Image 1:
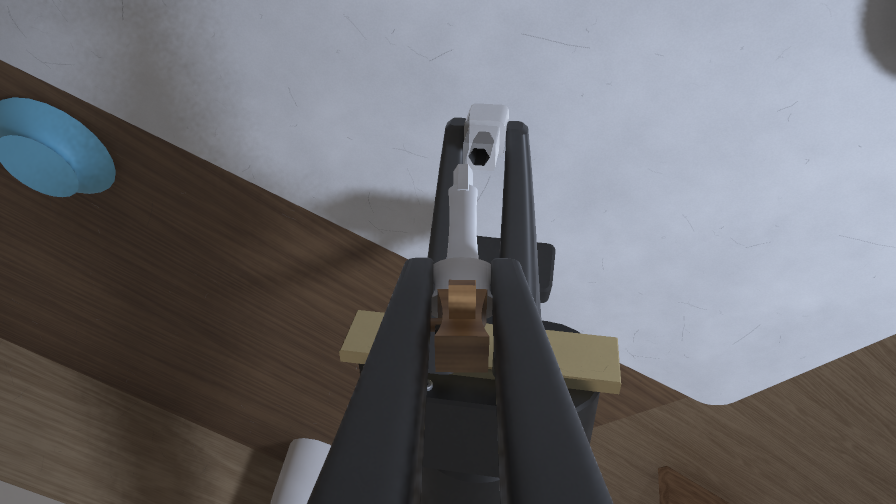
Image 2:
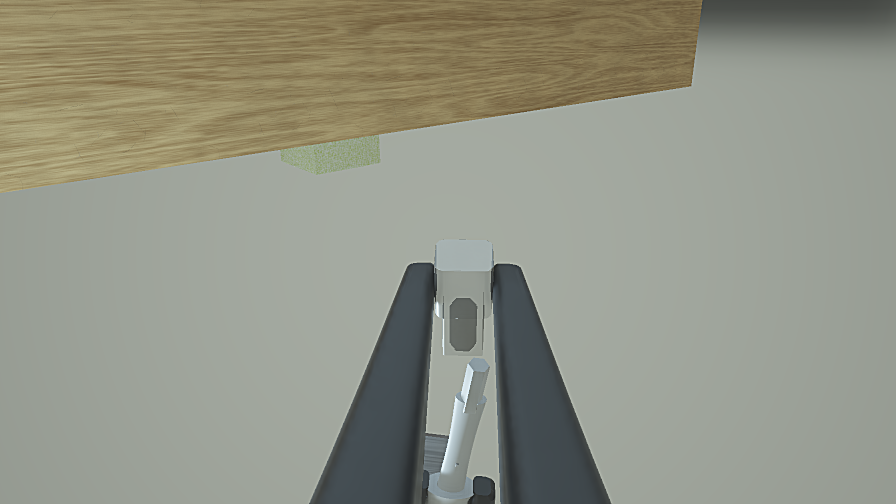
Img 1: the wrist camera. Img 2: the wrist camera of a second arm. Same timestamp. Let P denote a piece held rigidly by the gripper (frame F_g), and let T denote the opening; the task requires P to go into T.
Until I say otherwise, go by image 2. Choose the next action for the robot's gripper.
Swing the piece's rear end 8° to the right, pivoting on its tip. Move the piece 0.37 cm to the left and 0.21 cm further from the camera. Then guide it straight in.
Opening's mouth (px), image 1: (479, 157)
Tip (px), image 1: (463, 170)
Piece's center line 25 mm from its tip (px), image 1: (462, 221)
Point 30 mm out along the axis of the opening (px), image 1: (462, 215)
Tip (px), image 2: (478, 364)
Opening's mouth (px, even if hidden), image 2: (462, 343)
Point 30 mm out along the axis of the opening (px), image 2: (461, 431)
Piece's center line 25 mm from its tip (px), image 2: (462, 437)
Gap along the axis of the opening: 0.45 cm
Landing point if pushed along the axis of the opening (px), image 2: (479, 350)
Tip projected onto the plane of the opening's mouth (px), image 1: (465, 163)
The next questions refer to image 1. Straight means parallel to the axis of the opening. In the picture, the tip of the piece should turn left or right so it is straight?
right
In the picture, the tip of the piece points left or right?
left
